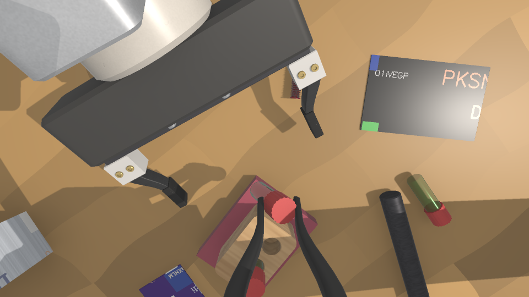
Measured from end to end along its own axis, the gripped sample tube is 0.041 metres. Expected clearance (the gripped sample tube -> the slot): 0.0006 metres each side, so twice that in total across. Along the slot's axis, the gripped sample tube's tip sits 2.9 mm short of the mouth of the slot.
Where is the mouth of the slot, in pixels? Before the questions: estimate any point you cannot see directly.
(271, 246)
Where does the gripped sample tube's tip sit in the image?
(258, 189)
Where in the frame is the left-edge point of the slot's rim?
(262, 246)
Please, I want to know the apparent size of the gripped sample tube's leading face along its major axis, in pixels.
16 px
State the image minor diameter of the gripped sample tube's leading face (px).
14 px
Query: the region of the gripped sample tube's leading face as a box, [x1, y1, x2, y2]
[250, 182, 265, 197]
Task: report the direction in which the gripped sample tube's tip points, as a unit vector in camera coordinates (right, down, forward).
[-0.34, -0.13, 0.93]
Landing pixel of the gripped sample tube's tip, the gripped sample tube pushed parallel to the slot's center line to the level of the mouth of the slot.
(258, 188)
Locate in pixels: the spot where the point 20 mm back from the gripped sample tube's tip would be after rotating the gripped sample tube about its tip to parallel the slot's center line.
(257, 200)
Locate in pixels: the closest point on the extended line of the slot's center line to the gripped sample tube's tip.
(271, 249)
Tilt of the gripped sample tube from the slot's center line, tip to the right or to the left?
left
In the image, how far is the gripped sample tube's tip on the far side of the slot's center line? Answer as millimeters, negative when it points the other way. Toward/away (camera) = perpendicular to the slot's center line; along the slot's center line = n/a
-40
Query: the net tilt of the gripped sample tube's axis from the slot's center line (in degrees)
20°
